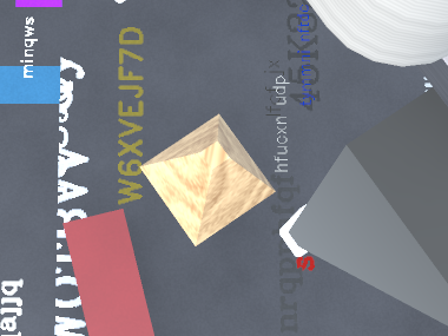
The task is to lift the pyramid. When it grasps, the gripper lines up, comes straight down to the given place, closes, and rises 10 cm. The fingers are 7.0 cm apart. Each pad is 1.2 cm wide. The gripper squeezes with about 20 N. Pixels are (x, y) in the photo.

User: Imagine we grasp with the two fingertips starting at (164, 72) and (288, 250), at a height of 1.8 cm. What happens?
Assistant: It's held firmly, and lifts cleanly.
